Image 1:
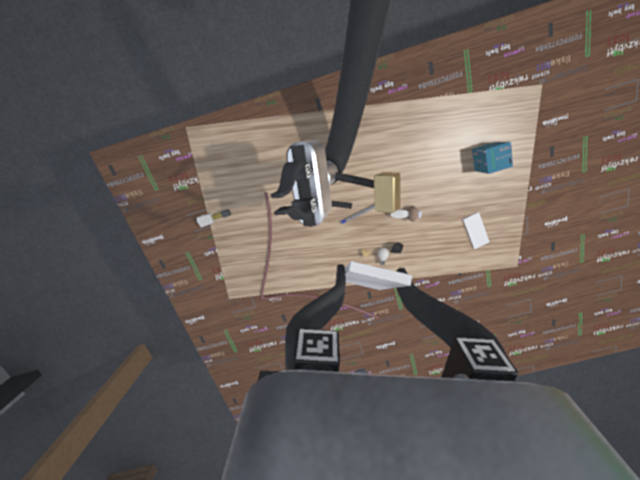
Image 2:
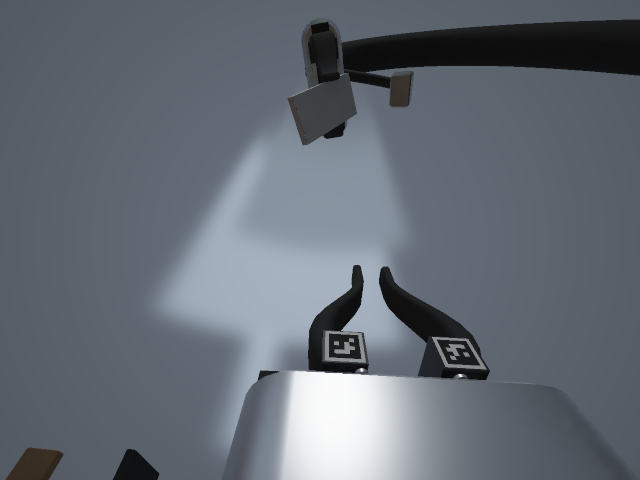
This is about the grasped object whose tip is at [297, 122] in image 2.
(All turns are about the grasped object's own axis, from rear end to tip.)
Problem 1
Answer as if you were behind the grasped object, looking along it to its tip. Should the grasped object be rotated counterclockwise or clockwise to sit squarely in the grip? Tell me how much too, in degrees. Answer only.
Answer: counterclockwise, 10.0°
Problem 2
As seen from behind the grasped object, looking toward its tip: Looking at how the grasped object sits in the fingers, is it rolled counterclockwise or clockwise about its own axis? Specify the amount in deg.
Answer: clockwise, 10.0°
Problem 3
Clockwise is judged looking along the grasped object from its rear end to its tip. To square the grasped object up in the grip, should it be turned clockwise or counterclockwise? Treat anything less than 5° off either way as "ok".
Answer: counterclockwise
